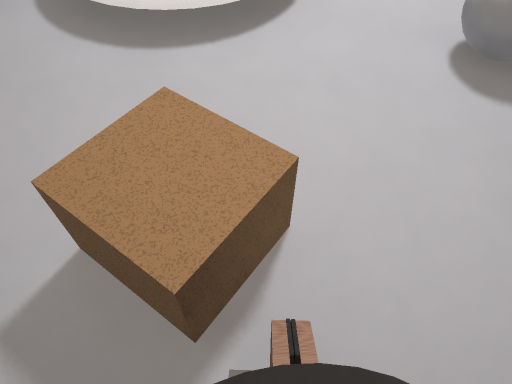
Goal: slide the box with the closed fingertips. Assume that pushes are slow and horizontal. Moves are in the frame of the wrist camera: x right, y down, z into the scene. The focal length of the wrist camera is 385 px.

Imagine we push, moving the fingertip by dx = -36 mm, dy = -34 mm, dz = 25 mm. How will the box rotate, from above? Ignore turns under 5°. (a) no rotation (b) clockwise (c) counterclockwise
a

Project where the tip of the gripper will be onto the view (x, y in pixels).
(190, 229)
